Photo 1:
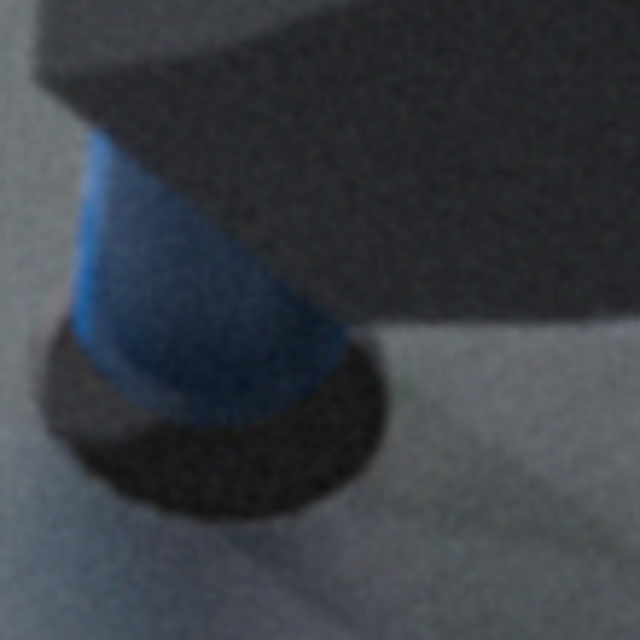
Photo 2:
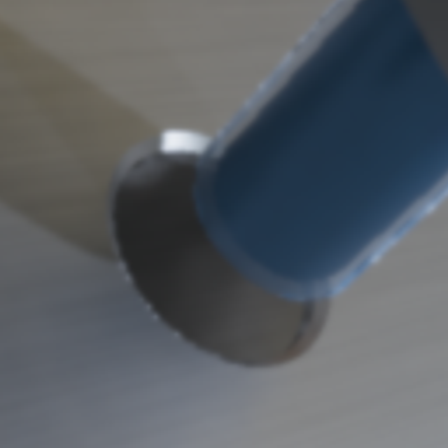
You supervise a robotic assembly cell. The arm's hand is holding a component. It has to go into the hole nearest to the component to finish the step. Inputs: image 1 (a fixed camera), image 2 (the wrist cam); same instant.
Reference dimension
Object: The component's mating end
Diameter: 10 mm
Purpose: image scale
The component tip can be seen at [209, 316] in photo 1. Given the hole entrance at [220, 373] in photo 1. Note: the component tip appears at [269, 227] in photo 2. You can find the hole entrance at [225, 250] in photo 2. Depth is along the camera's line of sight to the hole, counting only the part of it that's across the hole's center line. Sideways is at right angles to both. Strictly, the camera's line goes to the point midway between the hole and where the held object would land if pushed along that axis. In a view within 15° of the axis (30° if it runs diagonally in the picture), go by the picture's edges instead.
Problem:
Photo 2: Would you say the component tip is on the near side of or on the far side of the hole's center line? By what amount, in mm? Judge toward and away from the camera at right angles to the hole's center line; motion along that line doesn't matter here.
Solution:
0 mm
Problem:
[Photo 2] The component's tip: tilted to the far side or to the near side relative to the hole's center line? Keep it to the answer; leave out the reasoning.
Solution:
near side
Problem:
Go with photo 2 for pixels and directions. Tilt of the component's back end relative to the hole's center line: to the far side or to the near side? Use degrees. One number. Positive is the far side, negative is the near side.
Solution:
+6
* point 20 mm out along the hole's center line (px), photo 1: [271, 18]
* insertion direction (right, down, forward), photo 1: [-0.03, 0.62, 0.79]
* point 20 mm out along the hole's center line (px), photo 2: [440, 69]
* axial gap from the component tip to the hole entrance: 3 mm
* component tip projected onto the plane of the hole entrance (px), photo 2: [236, 254]
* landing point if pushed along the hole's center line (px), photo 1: [200, 375]
